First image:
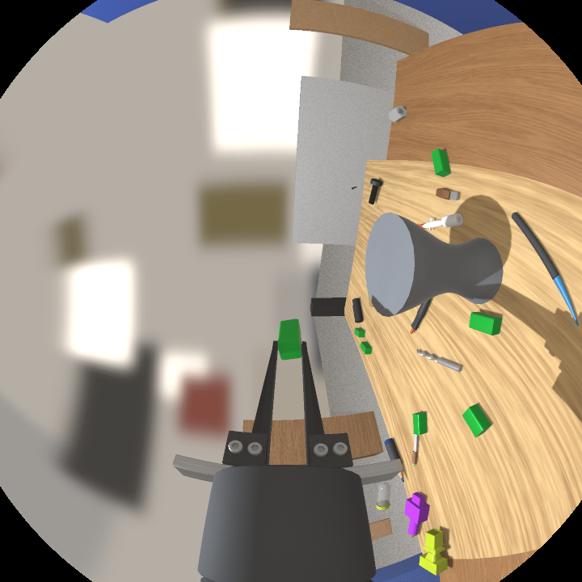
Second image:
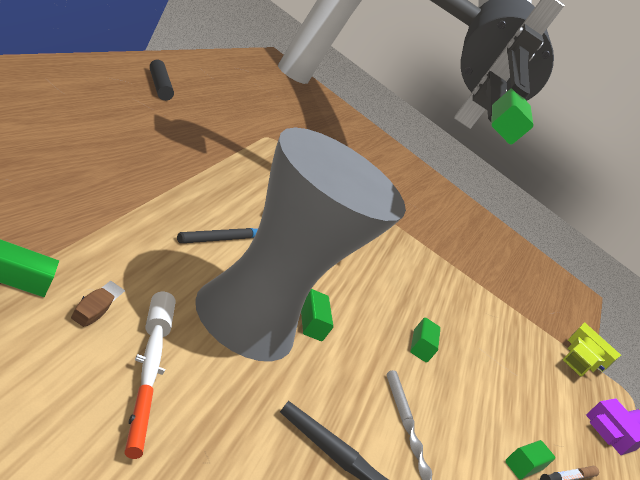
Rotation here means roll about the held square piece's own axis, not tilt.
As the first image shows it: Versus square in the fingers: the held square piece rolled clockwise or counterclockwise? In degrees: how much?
11.8 degrees counterclockwise

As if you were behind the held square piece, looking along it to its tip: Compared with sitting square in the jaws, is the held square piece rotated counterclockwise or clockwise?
Counterclockwise

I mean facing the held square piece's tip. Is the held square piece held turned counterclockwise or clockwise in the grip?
Clockwise
